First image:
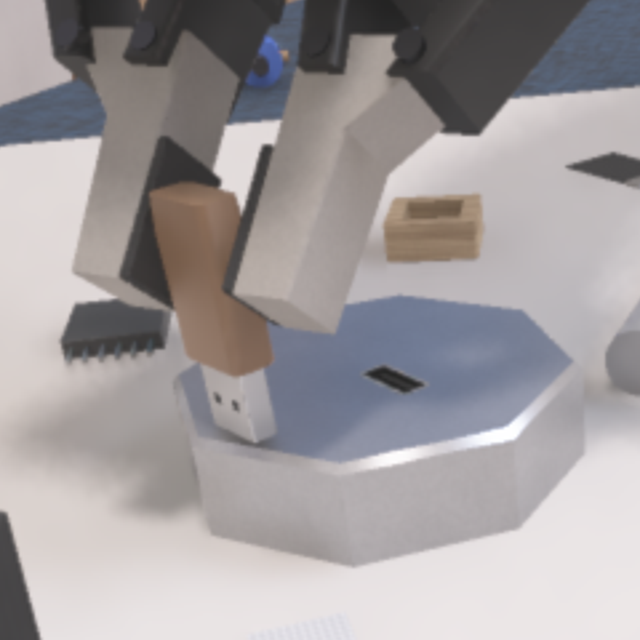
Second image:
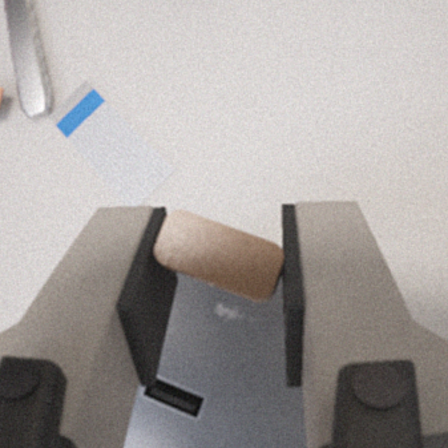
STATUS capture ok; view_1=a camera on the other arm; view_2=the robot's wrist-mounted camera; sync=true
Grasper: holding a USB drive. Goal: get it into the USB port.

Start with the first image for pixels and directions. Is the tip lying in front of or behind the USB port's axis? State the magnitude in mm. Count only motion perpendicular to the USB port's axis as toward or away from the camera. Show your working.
The first image: tip at (246, 429), USB port at (393, 379)
The second image: tip at (232, 273), USB port at (173, 396)
Let g be the gap along the axis, d the offset away from the first image's camera, and s the offset to the right in the first image
s ≈ -25.4 mm
In the first image it looks -5.4 mm out along the axis: 0.91 g + 0.41 d + 0.03 s = -5.4
In the second image it looks -10.3 mm across the axis (down is positive): 1.0 d - 0.09 s = -10.3
Solving: g = 0.6 mm, d = -12.6 mm
=> 12.6 mm in front
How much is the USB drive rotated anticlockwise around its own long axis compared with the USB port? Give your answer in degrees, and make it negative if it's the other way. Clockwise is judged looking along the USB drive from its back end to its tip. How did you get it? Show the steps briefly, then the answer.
Across its tip, its midline runs from (234, 434) to (257, 424)
Matched to the USB port, that would run from (234, 434) to (258, 424)
So it's rolled about 1° anticlockwise
=> 1
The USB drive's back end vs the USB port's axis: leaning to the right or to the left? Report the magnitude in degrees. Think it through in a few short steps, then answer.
Tip at (246, 429)
30 mm back along its center line: (204, 247)
If it were straight, that would be at (211, 248)
The difference has a component of 7.4 px to the left
At about 6.85 px/mm, that's 7.4 / 6.85 = 1.1 mm
Its back end leans asin(1.1 / 30) = 2° that way, so its tip points to the right
=> 2 deg left
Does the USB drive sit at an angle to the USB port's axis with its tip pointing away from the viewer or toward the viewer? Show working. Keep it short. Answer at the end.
If it were straight, the USB drive would be seen about 65° from end-on
It's seen about 67° from end-on
Its back end leans 67 - 65 = 2° away from the viewer, so its tip points toward the viewer
=> toward
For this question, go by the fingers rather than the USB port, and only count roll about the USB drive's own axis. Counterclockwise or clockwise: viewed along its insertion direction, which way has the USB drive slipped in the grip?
It has slipped clockwise in the grip.
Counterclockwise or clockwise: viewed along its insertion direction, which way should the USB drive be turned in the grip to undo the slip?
It should be turned counterclockwise in the grip.
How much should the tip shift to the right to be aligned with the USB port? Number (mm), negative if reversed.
25.4
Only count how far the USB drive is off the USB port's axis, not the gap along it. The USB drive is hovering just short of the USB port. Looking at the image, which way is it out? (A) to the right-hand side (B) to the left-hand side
B
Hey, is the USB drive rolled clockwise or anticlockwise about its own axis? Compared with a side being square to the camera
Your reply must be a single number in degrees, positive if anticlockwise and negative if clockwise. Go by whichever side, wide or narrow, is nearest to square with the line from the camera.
28
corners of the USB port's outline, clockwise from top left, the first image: (362, 374), (383, 365), (426, 384), (404, 393)
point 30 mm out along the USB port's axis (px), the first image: (373, 206)
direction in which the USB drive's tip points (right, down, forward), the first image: [0.10, 0.85, 0.52]
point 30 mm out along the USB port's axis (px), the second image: (129, 435)
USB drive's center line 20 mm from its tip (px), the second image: (226, 265)
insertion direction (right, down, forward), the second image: [0.01, 0.17, 0.99]
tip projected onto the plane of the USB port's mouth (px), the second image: (232, 273)
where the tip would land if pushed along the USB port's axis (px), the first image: (246, 431)
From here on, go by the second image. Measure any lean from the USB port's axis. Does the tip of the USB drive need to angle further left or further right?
Further right
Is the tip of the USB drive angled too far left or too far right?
Too far left
